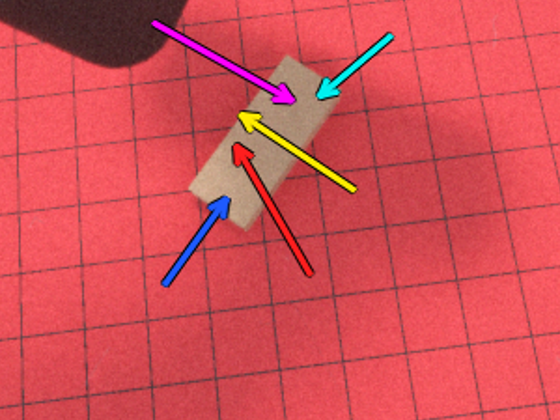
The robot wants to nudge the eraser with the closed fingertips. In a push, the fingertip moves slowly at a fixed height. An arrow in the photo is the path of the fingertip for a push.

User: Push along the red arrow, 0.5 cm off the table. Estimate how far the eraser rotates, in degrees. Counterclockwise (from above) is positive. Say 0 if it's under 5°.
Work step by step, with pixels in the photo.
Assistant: The push goes from (309, 273) to (236, 146).
In the photo, it goes mostly up.
The center of mass is at (266, 142).
The push's line passes left of the center of mass.
Pushing up, left of the center of mass, turns it clockwise.
Answer: -53
